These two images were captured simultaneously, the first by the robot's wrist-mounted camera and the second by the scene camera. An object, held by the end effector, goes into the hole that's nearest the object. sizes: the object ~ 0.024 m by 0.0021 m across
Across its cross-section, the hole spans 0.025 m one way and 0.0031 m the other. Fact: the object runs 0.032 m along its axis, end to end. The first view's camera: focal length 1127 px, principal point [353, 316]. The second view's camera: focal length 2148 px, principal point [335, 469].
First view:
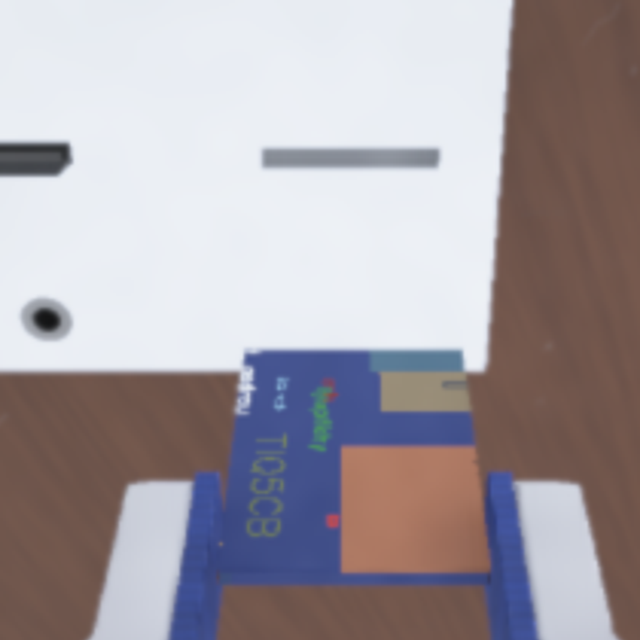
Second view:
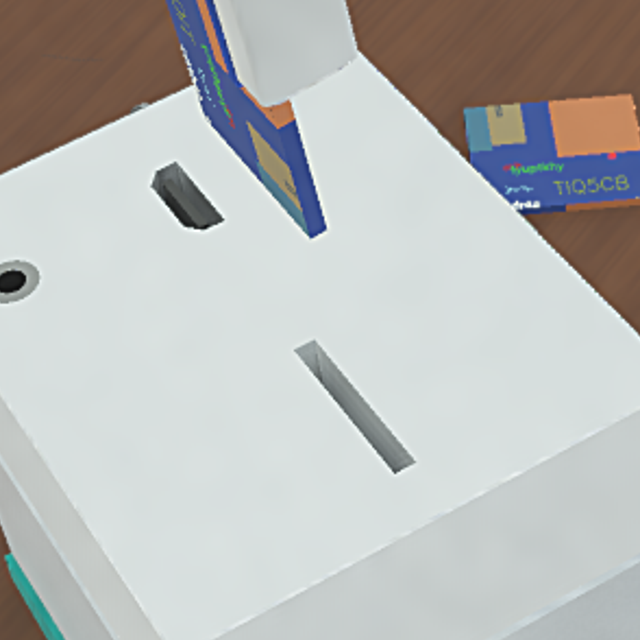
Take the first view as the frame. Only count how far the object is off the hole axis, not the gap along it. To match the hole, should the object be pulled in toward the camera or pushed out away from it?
Pulled in

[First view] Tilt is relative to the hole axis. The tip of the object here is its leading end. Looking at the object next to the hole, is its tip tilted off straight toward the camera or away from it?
Its tip is tilted off toward the camera.

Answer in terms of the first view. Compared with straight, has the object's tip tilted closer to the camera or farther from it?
Closer to the camera.

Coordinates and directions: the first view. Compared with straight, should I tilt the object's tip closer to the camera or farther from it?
Farther from the camera.
